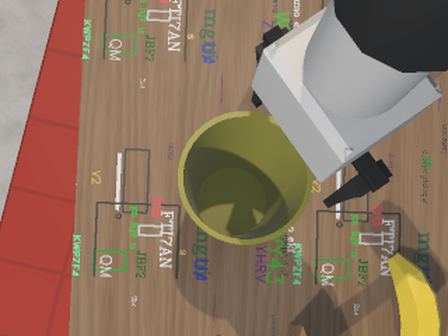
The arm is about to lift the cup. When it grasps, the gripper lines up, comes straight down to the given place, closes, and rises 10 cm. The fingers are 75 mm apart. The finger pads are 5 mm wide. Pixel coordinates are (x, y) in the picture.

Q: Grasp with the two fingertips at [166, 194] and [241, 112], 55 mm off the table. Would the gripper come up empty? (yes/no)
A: yes
